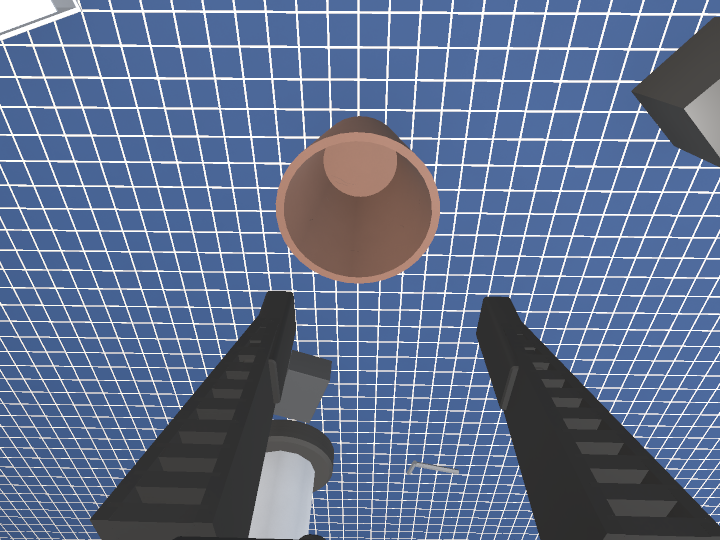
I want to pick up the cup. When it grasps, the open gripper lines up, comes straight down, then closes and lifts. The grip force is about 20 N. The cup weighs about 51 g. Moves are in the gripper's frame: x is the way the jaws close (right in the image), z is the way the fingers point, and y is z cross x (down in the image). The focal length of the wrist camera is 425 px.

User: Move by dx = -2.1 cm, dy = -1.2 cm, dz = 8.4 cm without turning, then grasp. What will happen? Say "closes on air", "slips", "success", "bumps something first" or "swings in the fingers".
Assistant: bumps something first

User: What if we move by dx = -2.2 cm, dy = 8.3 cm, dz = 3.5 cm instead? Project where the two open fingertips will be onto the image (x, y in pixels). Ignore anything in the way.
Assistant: [273, 392] and [398, 395]

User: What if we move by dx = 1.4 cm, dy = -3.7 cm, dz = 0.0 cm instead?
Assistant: [330, 222] and [540, 227]
